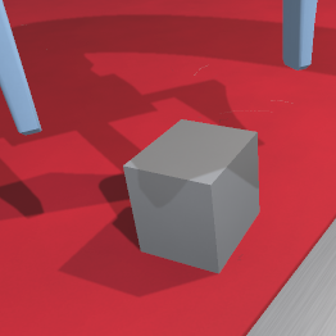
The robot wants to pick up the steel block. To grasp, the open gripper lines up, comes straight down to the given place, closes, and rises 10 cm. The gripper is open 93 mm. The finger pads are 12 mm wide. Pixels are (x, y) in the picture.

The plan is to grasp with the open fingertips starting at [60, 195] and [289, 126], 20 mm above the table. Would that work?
No
